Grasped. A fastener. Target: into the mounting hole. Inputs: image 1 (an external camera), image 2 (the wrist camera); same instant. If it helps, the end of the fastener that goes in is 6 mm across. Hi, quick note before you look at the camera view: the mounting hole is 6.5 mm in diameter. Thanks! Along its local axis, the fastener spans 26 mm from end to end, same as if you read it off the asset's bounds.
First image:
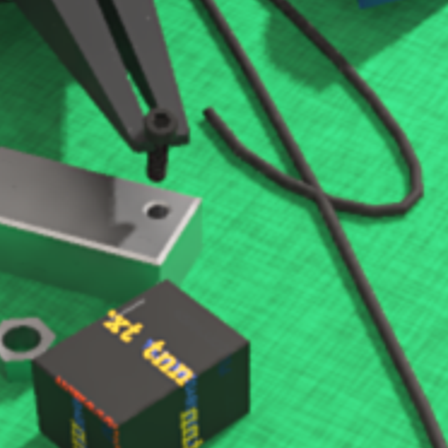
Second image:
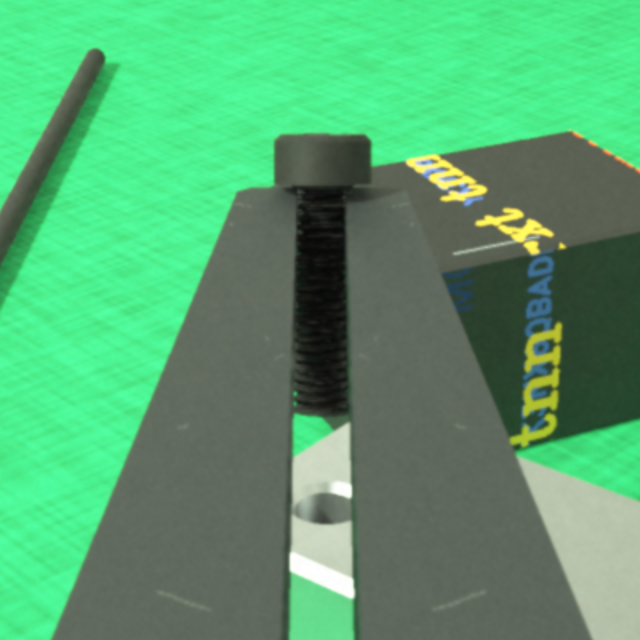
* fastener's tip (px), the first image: [156, 174]
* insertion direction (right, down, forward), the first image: [-0.04, 0.67, 0.74]
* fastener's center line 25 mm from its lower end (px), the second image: [322, 149]
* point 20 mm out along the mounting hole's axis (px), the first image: [155, 153]
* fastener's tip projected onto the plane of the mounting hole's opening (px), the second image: [322, 513]

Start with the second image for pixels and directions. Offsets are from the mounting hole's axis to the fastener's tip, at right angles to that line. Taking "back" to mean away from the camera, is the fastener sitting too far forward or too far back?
too far forward
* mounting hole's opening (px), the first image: [157, 209]

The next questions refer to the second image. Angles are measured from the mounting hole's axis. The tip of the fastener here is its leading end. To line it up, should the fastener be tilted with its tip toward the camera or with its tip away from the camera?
Tilt it 19° with its tip away from the camera.
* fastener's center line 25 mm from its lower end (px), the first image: [160, 123]
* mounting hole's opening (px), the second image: [327, 502]
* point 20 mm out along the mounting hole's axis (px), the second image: [327, 320]
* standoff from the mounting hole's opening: 11 mm
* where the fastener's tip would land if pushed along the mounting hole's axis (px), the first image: [157, 205]
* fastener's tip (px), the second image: [321, 412]

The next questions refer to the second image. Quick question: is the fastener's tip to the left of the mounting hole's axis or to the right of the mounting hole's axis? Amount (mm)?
left, 1 mm
